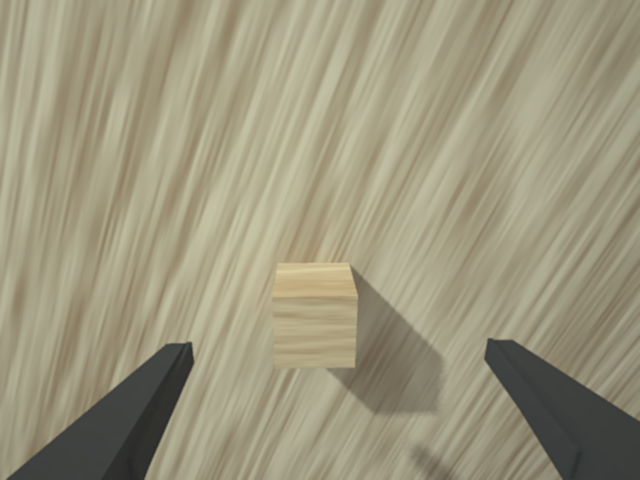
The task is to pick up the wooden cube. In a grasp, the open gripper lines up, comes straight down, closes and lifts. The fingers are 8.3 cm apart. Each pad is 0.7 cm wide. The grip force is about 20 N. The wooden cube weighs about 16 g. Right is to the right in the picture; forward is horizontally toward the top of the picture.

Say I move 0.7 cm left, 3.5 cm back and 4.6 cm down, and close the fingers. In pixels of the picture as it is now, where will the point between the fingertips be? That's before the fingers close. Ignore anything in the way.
(313, 355)

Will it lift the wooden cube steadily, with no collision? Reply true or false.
false
